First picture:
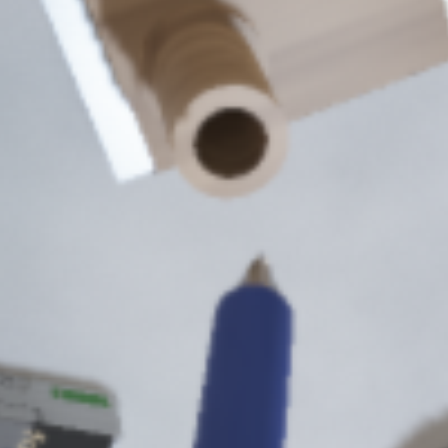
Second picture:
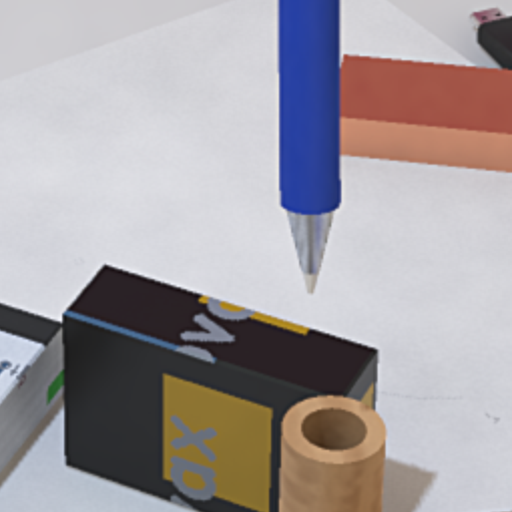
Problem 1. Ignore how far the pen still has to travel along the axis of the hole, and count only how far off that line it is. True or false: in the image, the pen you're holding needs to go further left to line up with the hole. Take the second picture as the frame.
False
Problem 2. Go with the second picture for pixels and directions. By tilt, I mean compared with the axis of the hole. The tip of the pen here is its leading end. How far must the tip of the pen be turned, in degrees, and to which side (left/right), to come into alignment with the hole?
2 degrees, left
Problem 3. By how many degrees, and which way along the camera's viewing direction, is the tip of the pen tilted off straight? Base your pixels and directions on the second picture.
12° toward the camera
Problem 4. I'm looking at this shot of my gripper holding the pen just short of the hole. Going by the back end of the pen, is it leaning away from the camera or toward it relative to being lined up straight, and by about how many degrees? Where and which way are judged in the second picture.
Away from the camera, 12°
